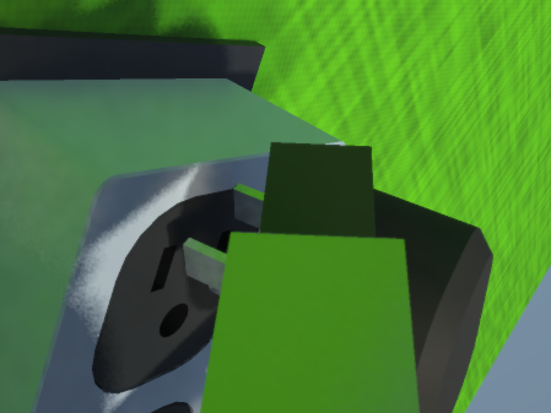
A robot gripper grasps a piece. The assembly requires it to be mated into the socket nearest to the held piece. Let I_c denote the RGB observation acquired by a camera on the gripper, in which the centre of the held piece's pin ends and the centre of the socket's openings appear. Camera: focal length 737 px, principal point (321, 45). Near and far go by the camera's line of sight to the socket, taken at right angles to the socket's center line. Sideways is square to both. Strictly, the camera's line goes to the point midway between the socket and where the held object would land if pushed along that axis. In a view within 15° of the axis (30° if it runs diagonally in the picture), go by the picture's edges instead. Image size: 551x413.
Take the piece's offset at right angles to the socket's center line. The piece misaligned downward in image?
No
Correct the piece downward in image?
Yes
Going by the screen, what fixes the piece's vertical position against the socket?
Bring it lower
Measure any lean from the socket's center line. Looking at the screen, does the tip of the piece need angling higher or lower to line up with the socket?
Higher
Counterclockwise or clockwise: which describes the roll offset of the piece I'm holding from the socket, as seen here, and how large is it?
Counterclockwise, 27°.
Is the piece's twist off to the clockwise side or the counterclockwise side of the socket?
counterclockwise
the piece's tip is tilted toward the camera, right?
yes
